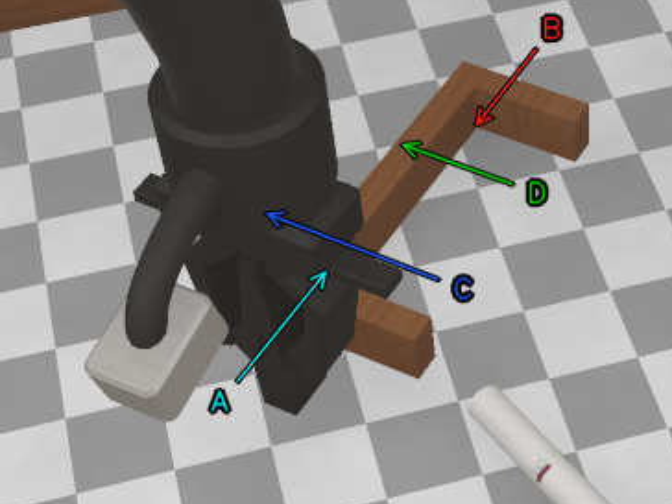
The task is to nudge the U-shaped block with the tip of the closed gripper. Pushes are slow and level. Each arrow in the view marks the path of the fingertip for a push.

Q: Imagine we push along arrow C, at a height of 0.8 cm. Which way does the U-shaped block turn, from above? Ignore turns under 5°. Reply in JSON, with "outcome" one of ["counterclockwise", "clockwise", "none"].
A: {"outcome": "clockwise"}

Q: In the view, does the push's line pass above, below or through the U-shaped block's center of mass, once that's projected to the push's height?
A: Below it

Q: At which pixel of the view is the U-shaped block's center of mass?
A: (416, 201)

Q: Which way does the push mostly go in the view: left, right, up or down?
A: left

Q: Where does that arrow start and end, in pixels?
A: From (438, 279) to (268, 214)
